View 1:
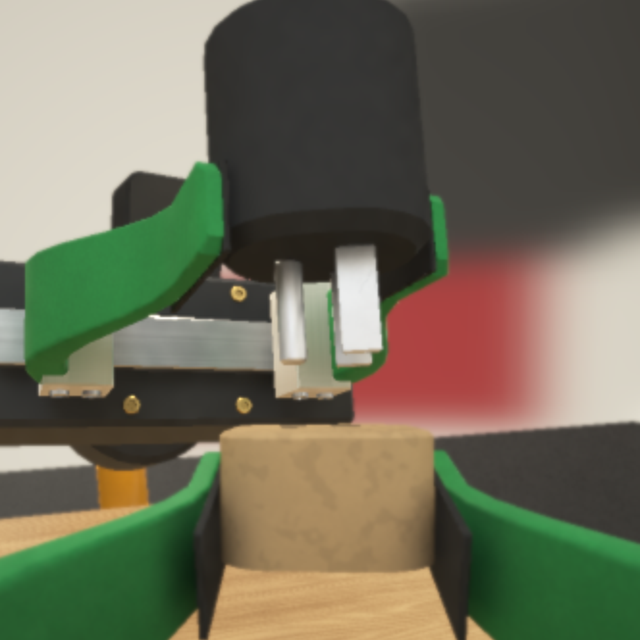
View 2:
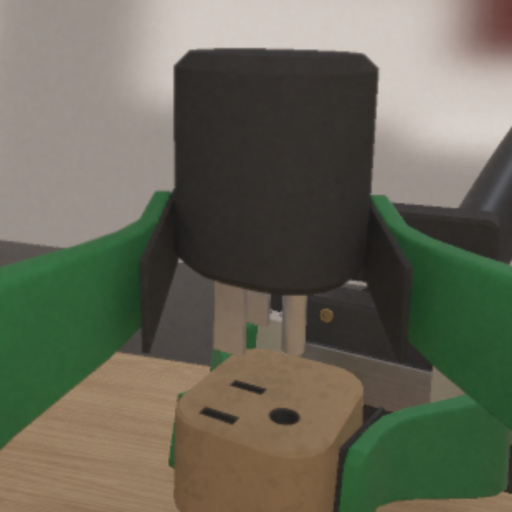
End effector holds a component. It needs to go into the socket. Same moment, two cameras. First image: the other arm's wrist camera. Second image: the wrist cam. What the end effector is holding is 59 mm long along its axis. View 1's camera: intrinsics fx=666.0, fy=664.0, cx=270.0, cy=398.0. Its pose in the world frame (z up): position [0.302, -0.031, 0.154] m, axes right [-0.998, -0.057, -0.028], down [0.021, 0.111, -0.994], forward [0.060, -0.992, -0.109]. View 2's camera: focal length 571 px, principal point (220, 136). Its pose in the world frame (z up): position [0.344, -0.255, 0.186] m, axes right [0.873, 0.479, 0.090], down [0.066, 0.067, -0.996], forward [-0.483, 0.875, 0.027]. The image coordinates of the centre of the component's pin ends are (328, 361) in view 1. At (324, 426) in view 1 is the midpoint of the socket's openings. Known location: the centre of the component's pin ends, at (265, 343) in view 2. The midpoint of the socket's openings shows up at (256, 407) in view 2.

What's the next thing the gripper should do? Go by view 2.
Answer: Tilt the component's rear end 7.5° away from the viewer, pivoting on its leading end. Roll it 2.4° clockwise, as seen from its rear end. Move the component 1.4 mm to the left and 4.5 mm toward the viewer. Then slide it straight in.
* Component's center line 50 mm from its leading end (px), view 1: (310, 90)
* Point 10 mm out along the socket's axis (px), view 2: (258, 359)
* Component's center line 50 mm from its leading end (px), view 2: (272, 102)
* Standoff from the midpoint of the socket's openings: 11.3 mm
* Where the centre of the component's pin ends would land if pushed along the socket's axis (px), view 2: (264, 396)
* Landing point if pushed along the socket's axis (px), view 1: (328, 427)
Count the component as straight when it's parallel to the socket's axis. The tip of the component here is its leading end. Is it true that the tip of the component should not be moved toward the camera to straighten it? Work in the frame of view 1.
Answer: Yes
